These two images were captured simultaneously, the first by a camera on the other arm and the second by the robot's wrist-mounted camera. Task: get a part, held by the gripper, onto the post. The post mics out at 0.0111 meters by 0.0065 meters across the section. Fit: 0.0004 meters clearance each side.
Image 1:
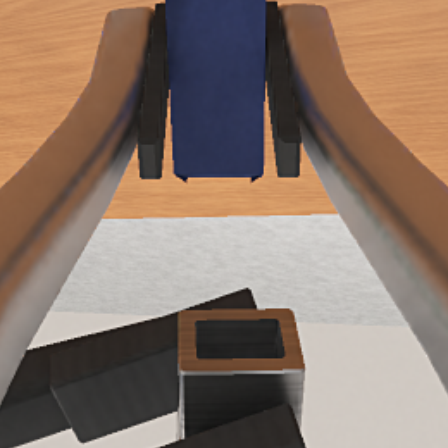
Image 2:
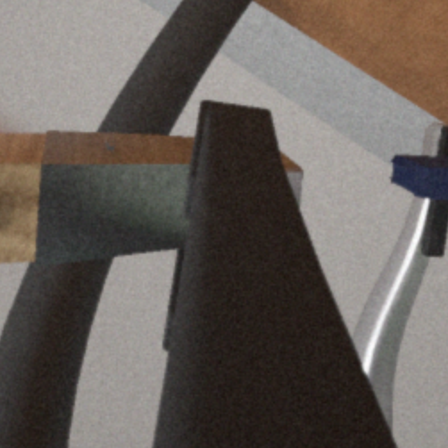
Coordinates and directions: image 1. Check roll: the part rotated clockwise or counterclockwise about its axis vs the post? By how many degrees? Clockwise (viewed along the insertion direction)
4° clockwise
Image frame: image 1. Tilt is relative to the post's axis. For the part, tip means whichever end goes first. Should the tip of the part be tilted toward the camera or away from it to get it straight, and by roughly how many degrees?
Toward the camera, 2°
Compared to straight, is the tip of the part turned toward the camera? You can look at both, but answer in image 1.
No
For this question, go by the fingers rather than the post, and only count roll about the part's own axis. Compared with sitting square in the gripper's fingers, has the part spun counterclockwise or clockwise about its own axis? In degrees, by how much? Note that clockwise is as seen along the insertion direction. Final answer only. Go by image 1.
8° counterclockwise
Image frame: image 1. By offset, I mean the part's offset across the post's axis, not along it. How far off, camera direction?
3.1 mm too close to the camera.
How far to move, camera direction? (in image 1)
3.1 mm away from the camera.
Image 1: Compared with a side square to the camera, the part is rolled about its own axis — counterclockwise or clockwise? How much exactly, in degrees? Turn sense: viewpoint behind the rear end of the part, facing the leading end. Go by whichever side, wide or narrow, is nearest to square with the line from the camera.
6° clockwise
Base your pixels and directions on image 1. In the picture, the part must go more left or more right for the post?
More left
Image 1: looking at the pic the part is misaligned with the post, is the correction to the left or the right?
to the left
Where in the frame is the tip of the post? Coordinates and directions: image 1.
[219, 169]
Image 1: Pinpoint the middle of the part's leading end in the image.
[239, 338]
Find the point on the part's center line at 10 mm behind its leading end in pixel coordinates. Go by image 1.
[237, 391]
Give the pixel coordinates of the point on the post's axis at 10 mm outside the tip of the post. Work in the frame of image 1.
[220, 232]
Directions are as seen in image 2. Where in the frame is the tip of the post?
[403, 175]
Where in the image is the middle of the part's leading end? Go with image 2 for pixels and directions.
[284, 184]
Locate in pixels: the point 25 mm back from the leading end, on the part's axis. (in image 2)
[160, 187]
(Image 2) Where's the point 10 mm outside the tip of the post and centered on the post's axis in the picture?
[361, 174]
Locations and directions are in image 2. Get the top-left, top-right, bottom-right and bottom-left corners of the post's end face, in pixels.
[390, 155], [420, 168], [417, 197], [387, 182]
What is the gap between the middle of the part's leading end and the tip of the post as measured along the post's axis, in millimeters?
25.9
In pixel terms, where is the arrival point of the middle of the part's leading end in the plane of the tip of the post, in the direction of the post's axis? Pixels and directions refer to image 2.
[394, 186]
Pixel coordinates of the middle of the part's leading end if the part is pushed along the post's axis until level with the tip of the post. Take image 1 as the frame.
[238, 184]
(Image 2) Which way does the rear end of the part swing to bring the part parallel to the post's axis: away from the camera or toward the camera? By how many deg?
1° away
